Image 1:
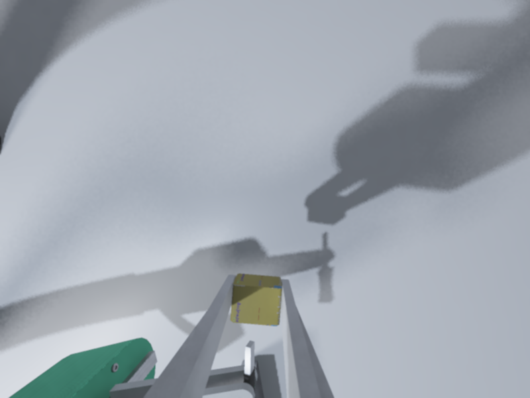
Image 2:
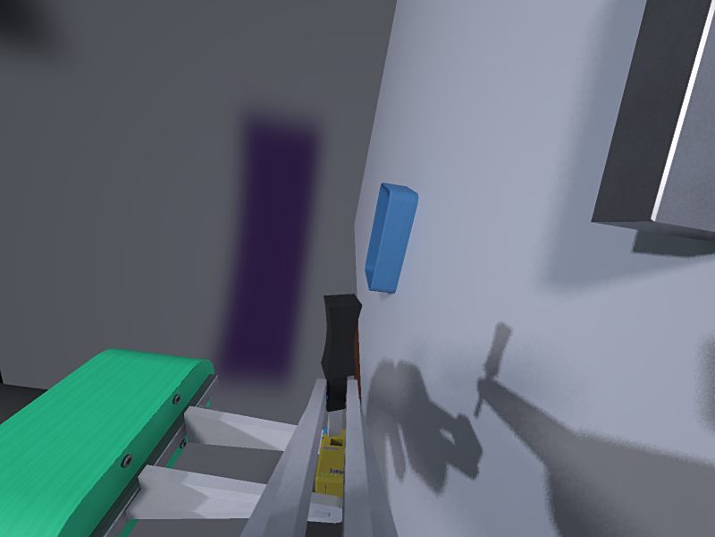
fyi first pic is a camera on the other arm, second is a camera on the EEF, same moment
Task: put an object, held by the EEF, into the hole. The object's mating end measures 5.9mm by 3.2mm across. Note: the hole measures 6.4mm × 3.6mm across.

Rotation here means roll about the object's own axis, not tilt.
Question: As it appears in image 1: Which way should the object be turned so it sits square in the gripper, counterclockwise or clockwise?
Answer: Counterclockwise

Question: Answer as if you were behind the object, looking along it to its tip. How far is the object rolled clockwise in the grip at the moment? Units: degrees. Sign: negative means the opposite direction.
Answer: -17

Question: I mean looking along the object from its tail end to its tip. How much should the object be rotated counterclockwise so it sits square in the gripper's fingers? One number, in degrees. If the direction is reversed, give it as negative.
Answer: -17
